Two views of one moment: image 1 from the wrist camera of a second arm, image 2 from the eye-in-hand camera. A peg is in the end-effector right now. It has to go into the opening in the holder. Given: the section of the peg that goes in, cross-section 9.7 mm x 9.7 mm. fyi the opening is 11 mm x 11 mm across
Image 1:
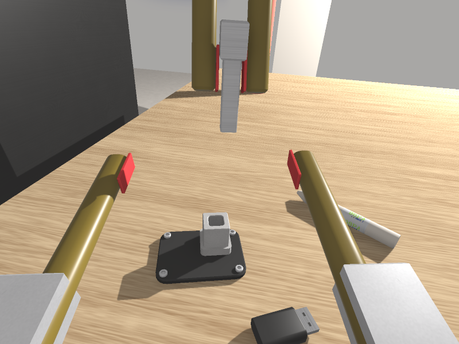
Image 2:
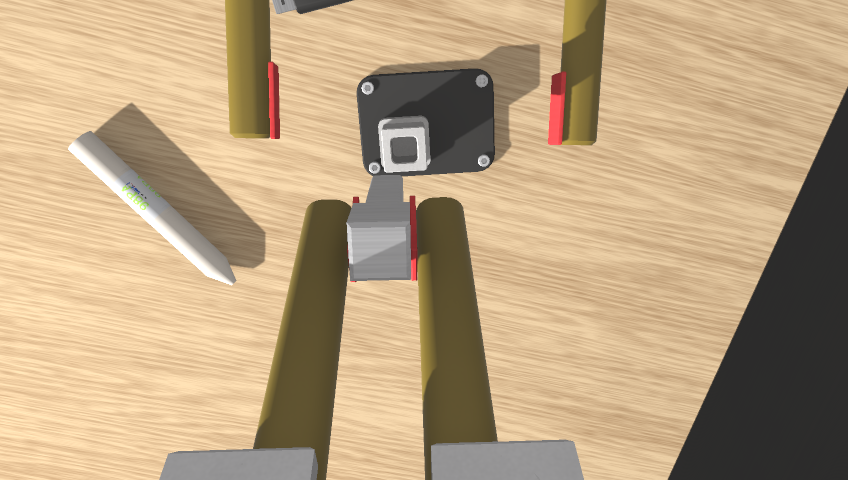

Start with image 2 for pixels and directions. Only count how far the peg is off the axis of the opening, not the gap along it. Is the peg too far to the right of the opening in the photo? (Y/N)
N
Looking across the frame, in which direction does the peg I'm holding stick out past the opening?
To the left.
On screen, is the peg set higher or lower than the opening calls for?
lower
